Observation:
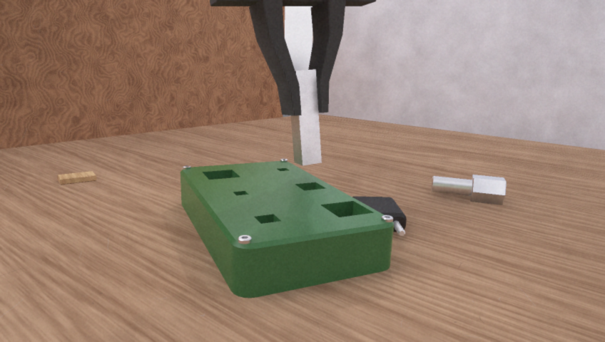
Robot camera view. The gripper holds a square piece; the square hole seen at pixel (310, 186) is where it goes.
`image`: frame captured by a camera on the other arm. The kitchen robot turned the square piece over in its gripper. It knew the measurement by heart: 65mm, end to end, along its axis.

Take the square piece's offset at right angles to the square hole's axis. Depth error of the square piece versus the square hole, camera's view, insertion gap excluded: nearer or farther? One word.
farther
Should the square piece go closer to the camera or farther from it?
Closer
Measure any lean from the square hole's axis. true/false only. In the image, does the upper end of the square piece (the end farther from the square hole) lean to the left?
true
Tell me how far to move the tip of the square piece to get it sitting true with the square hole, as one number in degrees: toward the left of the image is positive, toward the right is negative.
6°
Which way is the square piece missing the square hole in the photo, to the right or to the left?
It's missing it to the left.
